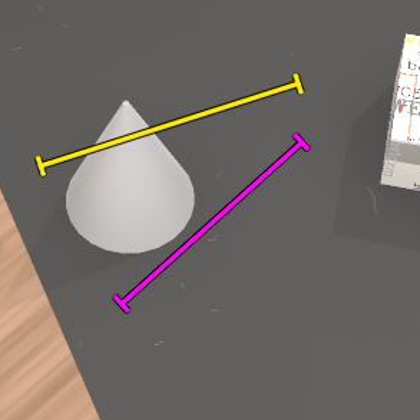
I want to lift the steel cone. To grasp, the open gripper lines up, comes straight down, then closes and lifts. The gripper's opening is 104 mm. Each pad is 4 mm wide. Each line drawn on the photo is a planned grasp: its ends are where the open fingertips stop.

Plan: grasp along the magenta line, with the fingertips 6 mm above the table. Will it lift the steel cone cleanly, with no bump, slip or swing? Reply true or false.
false
